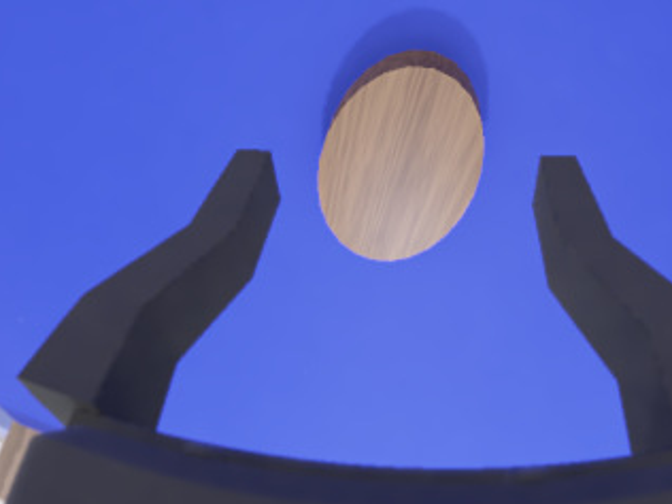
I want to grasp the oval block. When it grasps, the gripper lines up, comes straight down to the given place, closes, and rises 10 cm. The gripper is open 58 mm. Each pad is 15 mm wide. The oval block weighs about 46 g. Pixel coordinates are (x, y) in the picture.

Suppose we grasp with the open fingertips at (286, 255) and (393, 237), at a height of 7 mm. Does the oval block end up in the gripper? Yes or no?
No
